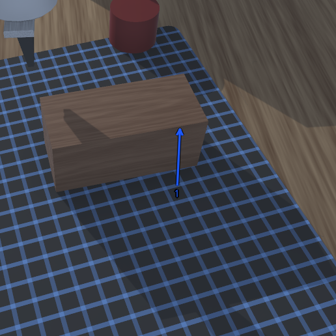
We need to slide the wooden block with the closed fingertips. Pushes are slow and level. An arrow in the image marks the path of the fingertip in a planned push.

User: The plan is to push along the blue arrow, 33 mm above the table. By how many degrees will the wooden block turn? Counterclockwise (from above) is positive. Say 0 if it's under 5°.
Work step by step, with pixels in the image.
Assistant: The push goes from [177, 184] to [179, 129].
In the image, it goes mostly up.
The center of mass is at [120, 132].
The push's line passes right of the center of mass.
Pushing up, right of the center of mass, turns it counterclockwise.
Answer: 27
